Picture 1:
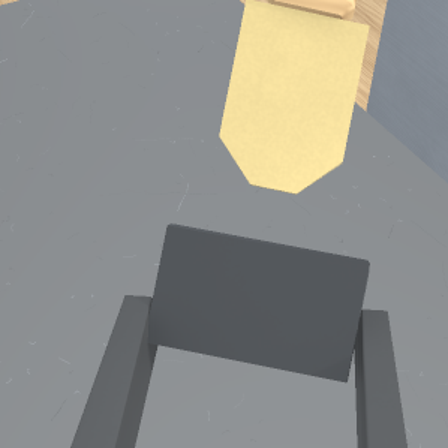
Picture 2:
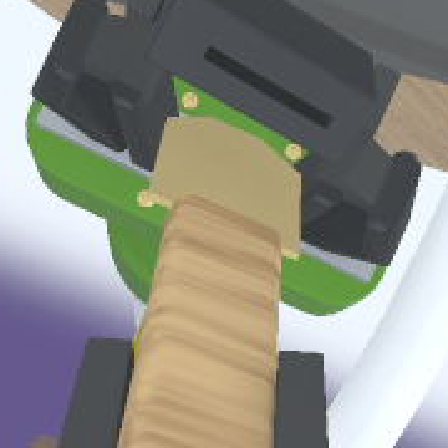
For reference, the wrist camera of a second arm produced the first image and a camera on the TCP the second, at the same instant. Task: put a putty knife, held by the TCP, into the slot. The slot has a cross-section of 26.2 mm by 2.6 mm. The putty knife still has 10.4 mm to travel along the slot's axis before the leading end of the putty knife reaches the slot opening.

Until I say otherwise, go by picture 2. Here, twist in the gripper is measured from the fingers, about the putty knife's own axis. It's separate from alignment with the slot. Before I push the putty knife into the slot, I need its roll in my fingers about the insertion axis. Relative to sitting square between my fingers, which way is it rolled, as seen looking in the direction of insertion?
Clockwise
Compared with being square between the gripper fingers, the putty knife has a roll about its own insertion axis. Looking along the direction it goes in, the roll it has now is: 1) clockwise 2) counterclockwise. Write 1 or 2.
1
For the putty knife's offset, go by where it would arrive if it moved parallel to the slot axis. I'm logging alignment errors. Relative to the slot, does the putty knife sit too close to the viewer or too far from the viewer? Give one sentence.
It sits too far from the viewer.
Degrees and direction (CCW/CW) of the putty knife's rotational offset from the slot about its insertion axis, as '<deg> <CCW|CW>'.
6 CCW
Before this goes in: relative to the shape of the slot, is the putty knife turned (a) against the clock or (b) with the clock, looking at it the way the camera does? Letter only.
a
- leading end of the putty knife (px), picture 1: [273, 189]
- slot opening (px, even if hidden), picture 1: [282, 249]
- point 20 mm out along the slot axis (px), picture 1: [300, 154]
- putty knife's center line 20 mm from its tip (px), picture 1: [293, 90]
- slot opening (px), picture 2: [269, 88]
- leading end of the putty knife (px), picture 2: [236, 129]
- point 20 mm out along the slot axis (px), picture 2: [266, 134]
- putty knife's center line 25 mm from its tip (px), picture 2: [228, 195]
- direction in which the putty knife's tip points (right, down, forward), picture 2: [-0.01, -0.65, 0.76]
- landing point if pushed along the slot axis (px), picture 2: [239, 106]
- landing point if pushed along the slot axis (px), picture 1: [263, 241]
